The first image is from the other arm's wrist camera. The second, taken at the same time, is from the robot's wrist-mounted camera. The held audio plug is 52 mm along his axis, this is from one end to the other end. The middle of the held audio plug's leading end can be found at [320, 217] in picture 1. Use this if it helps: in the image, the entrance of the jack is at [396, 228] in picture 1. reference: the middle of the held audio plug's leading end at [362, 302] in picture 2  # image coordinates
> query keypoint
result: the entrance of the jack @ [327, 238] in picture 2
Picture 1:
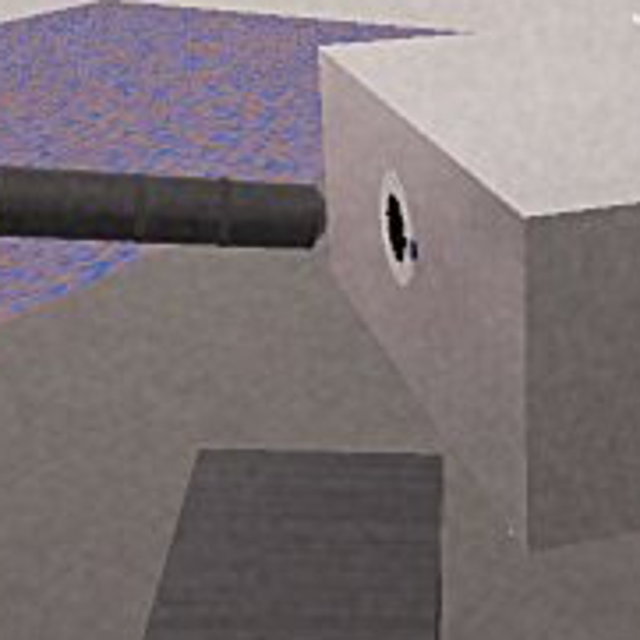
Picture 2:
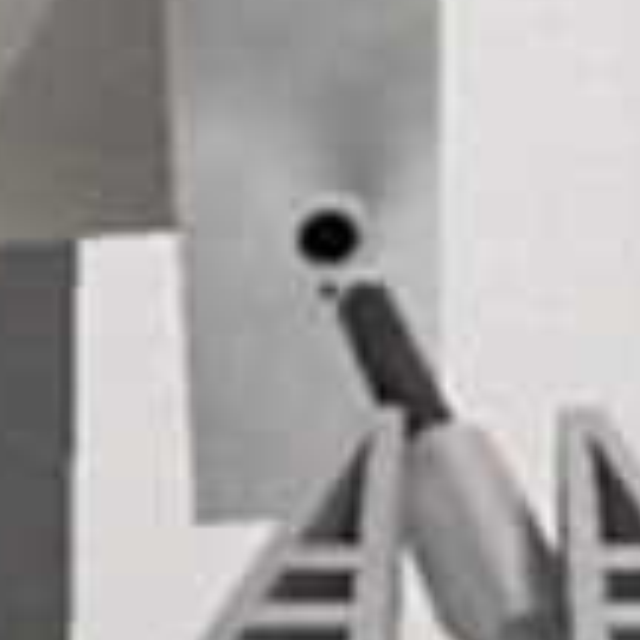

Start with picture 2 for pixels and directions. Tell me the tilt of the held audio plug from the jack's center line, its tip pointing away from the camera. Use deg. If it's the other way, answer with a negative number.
-1

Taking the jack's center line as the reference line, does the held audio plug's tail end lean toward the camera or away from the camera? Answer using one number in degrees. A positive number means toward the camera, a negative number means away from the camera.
-1

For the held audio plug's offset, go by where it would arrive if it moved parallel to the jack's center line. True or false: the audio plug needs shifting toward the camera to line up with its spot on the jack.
True

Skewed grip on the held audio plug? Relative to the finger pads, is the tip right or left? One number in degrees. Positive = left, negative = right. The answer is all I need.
18

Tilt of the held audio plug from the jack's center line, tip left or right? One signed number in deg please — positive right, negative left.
-10

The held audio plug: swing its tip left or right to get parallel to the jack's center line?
right

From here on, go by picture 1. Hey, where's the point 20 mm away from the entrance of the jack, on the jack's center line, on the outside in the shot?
[192, 254]

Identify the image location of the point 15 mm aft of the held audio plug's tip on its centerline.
[159, 208]

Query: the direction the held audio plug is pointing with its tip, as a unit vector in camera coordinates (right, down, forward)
[0.93, 0.05, 0.36]

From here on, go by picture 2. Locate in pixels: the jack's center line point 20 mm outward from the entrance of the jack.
[337, 342]

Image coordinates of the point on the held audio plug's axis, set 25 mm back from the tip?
[429, 444]

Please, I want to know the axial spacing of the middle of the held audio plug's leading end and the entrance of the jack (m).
0.008

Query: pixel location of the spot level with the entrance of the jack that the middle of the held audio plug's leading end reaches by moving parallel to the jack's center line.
[358, 261]

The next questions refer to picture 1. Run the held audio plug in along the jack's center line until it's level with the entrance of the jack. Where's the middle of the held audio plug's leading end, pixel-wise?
[403, 206]

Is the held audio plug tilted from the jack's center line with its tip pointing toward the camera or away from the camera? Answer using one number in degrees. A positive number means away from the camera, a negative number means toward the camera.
3

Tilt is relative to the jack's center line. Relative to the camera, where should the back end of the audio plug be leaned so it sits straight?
Away from the camera

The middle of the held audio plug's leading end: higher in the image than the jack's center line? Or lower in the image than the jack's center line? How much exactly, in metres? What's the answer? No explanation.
0.002 m higher

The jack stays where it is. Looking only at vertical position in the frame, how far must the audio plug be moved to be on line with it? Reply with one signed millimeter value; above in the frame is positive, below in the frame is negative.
-2 mm
